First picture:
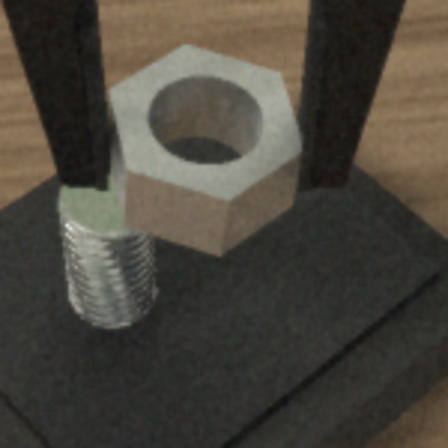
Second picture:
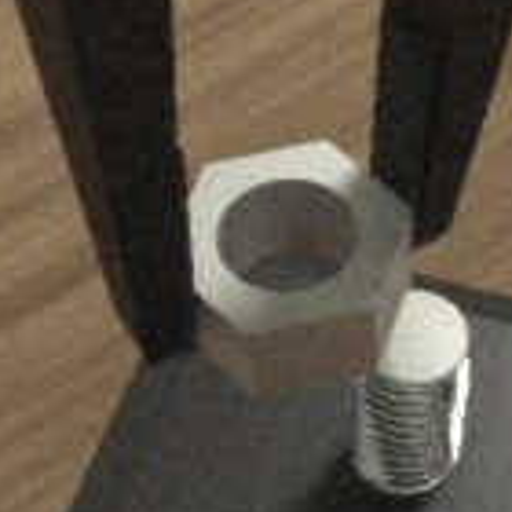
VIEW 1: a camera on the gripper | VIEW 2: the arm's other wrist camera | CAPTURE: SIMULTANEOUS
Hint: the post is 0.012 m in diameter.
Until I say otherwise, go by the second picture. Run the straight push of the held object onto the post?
No. Tilt the held object's top 3 degrees to the right, pivoting on its leading end. Shift the held object 11.1 mm to the right and 2.7 mm further from the camera. Then push it straight on.

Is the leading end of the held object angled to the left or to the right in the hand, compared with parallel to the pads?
Right
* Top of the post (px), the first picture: (106, 196)
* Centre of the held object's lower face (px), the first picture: (198, 179)
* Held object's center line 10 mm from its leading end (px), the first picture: (206, 120)
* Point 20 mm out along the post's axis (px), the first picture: (99, 80)
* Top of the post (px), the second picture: (411, 334)
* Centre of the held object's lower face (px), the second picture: (294, 303)
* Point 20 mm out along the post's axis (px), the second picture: (422, 195)
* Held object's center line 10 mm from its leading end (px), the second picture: (287, 235)
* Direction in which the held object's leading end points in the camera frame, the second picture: [0.07, 0.50, 0.86]
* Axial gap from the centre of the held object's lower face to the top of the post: 8.0 mm
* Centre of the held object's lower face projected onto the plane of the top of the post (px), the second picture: (296, 354)
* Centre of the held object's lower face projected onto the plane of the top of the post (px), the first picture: (197, 221)
